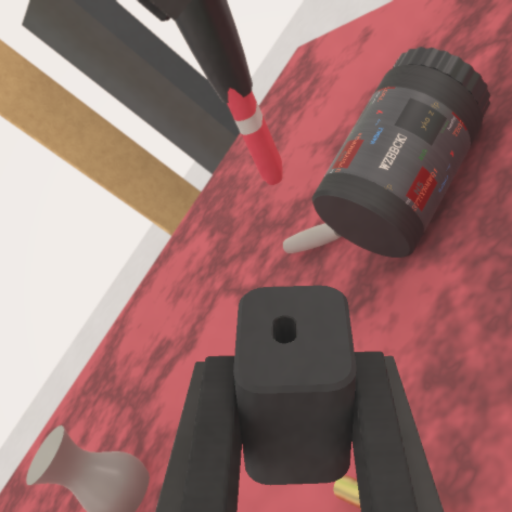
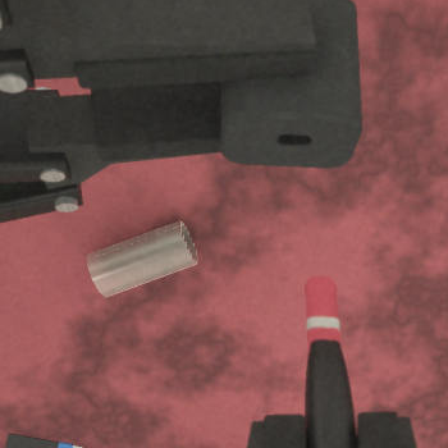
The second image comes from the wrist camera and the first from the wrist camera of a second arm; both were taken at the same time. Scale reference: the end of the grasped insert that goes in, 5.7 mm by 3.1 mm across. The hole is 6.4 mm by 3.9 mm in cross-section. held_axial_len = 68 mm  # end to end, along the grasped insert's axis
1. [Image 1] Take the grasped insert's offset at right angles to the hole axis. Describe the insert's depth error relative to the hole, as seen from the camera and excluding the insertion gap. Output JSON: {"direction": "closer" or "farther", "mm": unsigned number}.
{"direction": "farther", "mm": 3.9}

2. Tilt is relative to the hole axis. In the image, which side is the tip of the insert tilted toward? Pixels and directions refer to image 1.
Right

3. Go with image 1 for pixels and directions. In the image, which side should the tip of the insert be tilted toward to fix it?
Left
